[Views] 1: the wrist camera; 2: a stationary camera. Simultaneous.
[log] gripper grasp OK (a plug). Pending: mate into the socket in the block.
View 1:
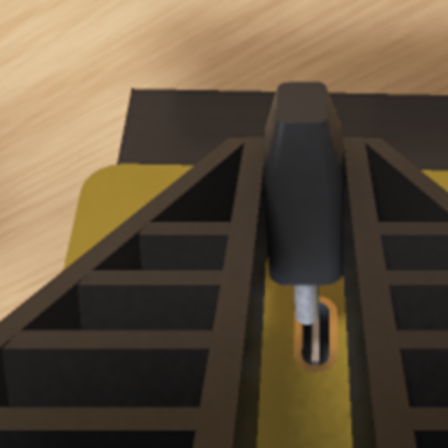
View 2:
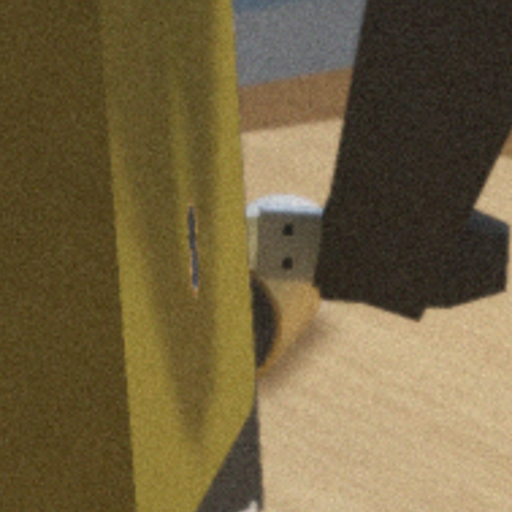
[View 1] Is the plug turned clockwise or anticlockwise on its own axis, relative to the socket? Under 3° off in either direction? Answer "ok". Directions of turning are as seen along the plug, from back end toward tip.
ok
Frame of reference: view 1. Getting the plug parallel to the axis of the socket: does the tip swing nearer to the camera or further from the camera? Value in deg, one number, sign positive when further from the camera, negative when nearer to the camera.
6
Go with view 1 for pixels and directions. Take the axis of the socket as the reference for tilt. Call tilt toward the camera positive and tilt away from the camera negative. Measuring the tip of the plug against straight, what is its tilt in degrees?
+6°
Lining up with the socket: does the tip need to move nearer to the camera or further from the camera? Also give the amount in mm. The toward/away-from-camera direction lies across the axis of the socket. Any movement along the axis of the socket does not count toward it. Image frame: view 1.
0 mm
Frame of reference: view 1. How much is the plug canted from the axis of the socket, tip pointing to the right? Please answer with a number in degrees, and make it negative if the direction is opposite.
2
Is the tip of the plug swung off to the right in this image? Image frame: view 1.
Yes.
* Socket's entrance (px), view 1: (315, 333)
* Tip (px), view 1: (307, 297)
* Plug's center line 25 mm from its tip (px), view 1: (302, 115)
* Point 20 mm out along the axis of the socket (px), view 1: (319, 215)
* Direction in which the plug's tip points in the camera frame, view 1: [0.02, 0.77, 0.63]
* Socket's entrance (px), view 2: (193, 247)
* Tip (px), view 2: (258, 241)
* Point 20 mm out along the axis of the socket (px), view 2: (380, 243)
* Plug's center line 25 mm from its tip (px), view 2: (493, 256)
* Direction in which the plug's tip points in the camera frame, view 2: [-1.00, -0.06, 0.02]
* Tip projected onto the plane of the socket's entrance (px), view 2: (194, 243)
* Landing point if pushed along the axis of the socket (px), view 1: (306, 334)
